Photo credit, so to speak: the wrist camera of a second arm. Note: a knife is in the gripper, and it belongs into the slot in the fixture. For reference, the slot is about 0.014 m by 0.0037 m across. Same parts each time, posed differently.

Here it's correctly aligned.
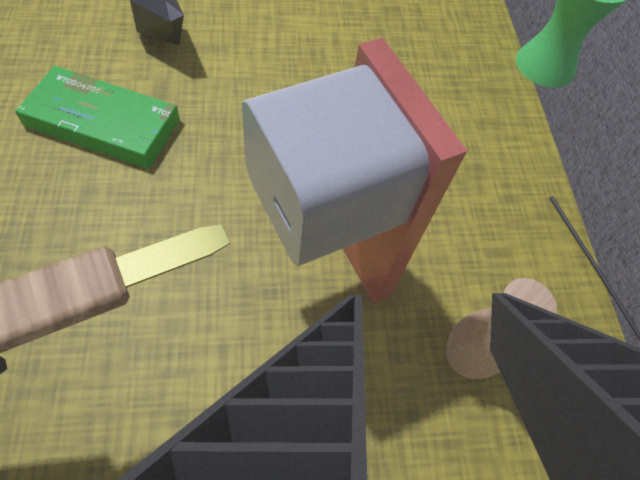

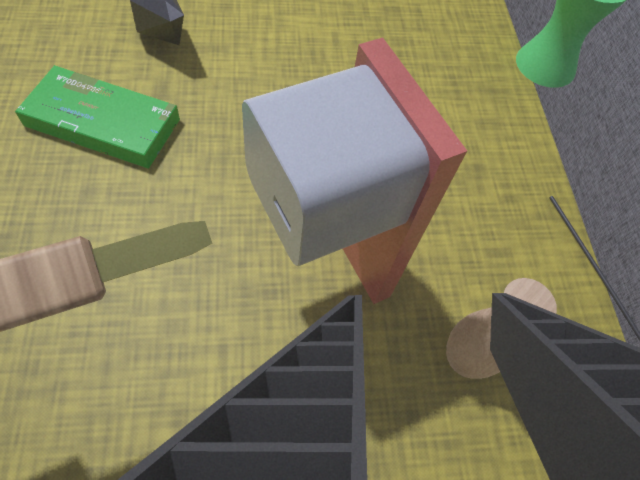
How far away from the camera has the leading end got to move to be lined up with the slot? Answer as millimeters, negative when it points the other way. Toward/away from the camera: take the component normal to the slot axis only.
5
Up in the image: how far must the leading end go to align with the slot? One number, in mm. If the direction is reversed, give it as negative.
-3
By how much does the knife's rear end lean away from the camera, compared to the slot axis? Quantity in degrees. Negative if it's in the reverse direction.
1.6

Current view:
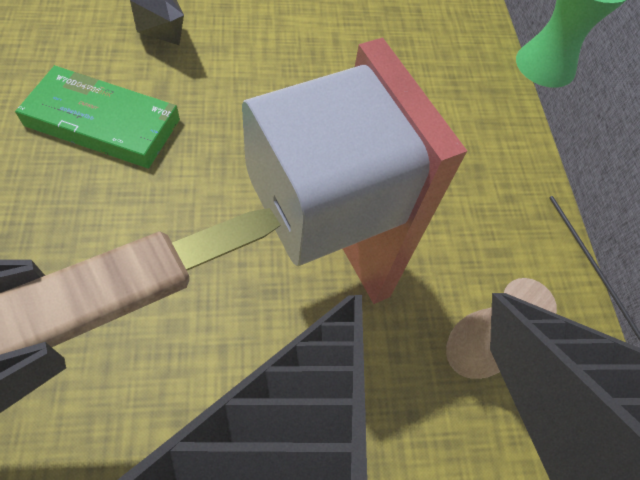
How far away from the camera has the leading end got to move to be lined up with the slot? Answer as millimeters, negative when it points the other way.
2
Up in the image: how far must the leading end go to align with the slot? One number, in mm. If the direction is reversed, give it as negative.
0
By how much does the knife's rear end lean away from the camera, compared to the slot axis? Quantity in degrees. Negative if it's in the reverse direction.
-6.9

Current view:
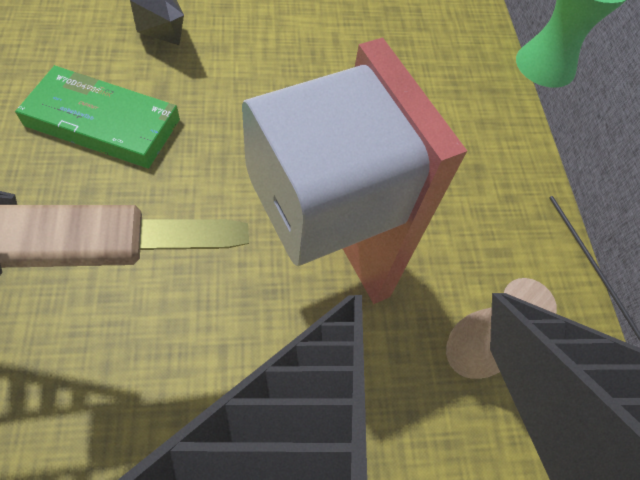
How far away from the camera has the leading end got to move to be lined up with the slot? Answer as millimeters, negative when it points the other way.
0
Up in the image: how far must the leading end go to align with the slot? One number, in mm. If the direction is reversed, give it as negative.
3
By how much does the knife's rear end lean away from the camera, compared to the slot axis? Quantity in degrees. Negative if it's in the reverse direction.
5.3

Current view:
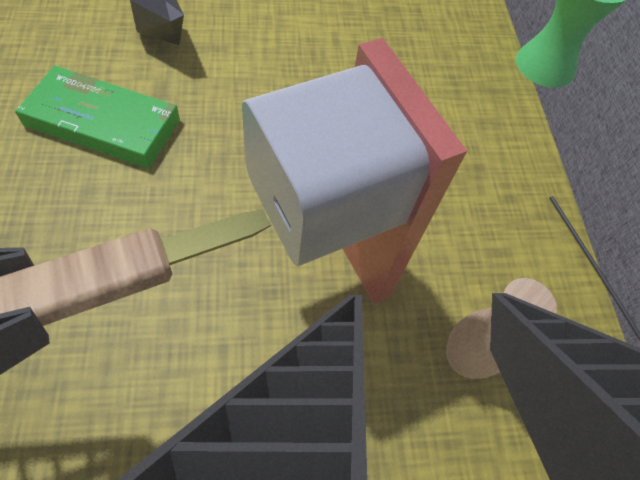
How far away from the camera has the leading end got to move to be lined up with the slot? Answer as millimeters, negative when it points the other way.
2
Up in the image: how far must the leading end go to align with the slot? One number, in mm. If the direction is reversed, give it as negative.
0
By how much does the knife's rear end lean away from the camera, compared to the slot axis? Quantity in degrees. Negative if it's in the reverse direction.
1.7

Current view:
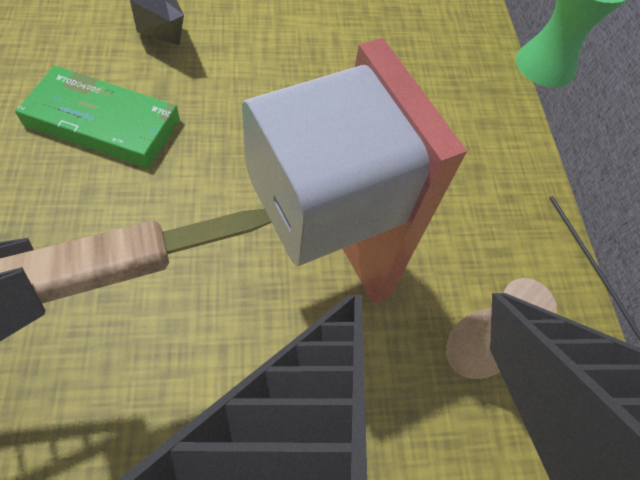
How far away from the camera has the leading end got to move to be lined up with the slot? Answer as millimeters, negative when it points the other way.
2
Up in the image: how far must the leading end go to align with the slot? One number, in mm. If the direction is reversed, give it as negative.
-1
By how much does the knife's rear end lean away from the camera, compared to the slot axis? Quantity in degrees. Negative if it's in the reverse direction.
3.6

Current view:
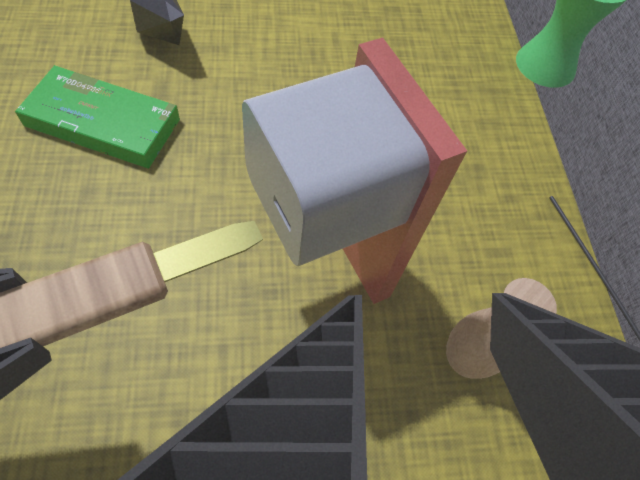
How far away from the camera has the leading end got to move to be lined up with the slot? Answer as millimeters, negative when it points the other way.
-2
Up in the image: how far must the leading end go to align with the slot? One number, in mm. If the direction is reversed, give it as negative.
3
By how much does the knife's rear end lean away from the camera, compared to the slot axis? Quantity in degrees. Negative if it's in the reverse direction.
0.2

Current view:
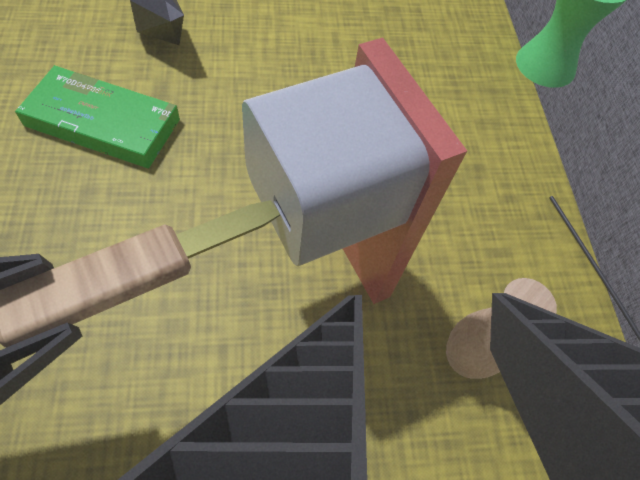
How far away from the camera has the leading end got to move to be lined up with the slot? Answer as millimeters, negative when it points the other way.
-5
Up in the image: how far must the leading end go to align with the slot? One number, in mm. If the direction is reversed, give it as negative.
-3
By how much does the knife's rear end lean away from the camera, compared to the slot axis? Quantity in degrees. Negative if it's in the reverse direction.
-1.2
